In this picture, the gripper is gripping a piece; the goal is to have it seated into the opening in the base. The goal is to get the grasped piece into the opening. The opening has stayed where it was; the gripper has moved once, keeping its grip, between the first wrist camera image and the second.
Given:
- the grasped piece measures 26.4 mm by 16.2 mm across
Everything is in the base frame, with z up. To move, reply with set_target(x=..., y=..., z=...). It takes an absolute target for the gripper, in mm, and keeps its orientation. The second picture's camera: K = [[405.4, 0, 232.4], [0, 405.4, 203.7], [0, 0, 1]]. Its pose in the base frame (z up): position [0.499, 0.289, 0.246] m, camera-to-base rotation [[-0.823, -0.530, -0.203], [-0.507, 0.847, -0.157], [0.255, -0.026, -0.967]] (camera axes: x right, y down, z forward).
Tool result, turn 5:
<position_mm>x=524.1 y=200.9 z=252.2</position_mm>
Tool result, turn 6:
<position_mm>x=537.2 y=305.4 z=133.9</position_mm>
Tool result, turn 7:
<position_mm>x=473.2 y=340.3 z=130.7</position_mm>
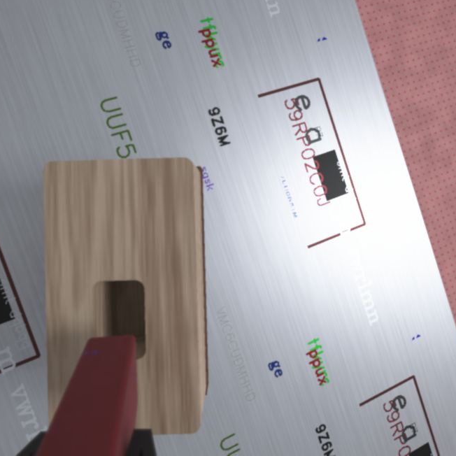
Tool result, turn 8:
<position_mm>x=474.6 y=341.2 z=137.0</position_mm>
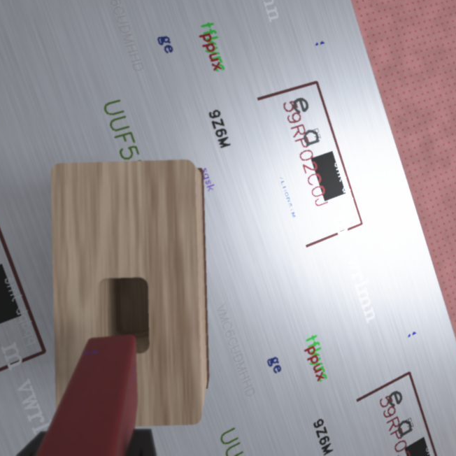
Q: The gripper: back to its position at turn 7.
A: set_target(x=473.2, y=340.3, z=130.7)
